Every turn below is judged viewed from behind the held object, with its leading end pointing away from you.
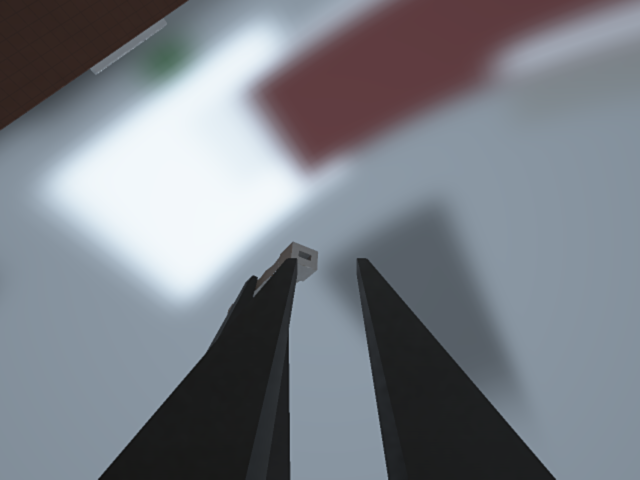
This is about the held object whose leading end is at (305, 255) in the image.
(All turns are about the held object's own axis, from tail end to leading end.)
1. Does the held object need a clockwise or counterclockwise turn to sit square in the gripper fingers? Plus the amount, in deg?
Counterclockwise, 5°
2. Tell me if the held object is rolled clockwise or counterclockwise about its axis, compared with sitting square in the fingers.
Clockwise
